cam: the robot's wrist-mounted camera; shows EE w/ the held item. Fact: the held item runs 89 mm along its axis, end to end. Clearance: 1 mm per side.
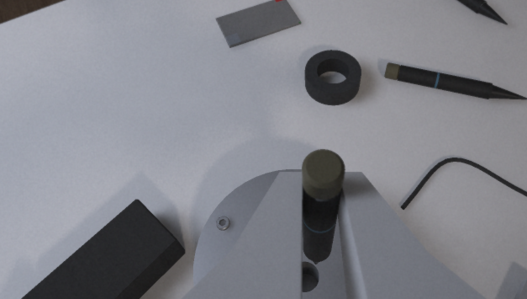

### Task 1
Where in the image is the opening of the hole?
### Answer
(304, 276)

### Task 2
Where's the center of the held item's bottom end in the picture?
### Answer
(315, 263)

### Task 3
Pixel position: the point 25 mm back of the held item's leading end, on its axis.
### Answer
(317, 244)

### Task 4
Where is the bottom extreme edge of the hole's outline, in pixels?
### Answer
(304, 292)

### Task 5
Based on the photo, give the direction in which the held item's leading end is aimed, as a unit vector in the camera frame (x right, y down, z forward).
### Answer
[0.01, 0.58, 0.81]

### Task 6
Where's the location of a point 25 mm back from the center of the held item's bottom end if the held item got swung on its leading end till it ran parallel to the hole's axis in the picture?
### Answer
(316, 243)

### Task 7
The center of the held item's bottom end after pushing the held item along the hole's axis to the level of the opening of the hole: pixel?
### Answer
(315, 270)

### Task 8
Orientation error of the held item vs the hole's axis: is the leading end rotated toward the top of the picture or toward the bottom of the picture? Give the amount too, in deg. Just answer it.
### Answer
1° up

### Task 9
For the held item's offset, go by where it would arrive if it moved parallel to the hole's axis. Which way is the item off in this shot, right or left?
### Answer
It's off to the right.

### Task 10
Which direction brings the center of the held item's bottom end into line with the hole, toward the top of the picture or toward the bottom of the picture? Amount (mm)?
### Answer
2.4 mm down

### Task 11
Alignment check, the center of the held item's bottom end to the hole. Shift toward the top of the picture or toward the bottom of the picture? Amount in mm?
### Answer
2.4 mm down
